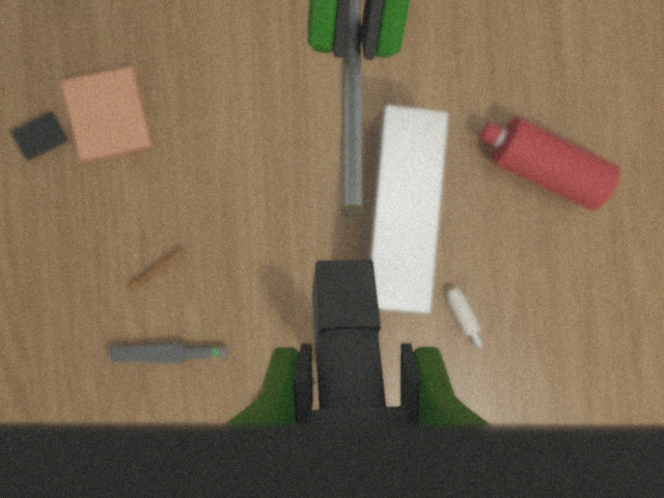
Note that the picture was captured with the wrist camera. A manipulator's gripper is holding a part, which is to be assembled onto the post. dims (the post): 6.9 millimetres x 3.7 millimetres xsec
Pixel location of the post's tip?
[351, 212]
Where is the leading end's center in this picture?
[341, 276]
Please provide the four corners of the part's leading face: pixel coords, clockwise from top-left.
[315, 259], [374, 258], [364, 292], [311, 293]
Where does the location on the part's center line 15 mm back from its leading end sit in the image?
[347, 352]
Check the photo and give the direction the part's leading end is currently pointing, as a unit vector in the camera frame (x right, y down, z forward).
[-0.07, -0.87, 0.50]
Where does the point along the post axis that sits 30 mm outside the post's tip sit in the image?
[351, 383]
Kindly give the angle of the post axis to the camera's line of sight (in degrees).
67
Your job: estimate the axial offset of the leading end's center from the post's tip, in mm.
9.2
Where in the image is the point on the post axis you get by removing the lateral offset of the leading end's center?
[351, 261]
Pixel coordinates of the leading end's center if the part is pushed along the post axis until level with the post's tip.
[341, 231]
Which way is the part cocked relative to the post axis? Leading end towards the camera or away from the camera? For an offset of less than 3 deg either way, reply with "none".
Away
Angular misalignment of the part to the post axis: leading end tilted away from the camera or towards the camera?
Away
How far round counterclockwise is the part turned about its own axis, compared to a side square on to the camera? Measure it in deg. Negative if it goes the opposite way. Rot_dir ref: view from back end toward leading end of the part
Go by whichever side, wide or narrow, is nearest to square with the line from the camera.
-8
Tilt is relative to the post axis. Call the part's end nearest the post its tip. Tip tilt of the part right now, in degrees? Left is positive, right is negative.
+4°
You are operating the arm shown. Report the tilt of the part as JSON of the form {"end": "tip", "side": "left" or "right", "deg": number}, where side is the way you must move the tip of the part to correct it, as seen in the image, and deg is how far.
{"end": "tip", "side": "right", "deg": 4}
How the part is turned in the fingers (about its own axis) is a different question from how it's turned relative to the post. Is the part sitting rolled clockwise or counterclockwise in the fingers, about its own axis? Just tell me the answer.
Clockwise
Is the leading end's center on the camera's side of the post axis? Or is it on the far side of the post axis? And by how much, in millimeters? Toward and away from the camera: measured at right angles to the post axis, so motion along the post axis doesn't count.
9.2 mm to the far side
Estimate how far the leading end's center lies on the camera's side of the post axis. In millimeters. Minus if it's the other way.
-9.2
